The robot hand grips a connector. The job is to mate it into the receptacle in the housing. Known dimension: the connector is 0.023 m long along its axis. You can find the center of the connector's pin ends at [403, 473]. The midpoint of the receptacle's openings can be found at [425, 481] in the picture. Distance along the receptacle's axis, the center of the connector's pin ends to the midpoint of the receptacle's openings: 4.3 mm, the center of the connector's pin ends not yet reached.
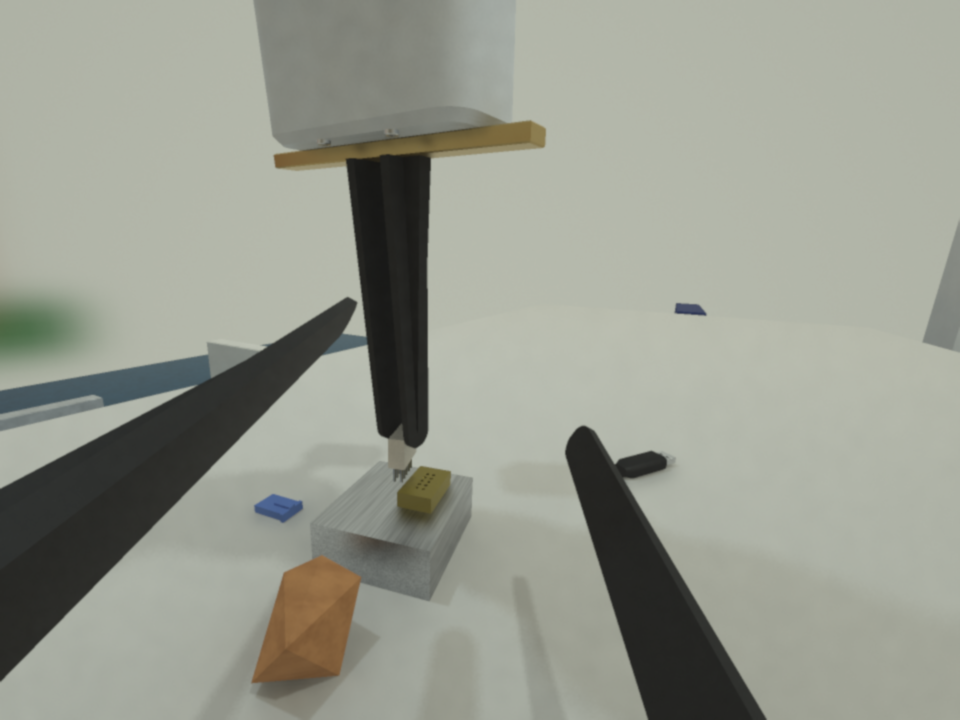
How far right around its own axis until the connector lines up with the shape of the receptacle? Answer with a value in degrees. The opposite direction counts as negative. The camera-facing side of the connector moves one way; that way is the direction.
-6

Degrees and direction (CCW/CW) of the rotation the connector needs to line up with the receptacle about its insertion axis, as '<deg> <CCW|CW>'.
6 CW

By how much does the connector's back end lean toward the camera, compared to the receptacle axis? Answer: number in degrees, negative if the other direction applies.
2

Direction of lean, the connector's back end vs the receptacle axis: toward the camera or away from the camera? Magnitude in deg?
toward, 2°

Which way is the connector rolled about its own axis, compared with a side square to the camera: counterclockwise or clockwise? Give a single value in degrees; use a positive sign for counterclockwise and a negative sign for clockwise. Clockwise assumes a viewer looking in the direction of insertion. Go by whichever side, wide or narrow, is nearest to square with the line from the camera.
-20

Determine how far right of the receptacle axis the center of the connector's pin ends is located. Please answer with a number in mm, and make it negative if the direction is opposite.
-11

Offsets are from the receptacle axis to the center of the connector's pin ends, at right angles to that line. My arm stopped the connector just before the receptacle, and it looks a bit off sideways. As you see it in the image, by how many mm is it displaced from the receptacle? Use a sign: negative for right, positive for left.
+11 mm

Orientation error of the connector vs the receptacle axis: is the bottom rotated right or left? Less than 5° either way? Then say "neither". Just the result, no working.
neither

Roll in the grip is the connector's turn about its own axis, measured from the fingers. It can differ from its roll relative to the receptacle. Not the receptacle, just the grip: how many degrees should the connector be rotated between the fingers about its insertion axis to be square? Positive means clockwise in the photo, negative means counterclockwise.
22°

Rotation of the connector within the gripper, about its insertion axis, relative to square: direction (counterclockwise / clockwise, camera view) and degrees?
counterclockwise, 22°
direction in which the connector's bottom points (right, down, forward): [-0.04, 0.96, 0.27]
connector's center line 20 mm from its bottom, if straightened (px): [402, 436]
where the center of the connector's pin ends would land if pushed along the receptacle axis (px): [403, 481]
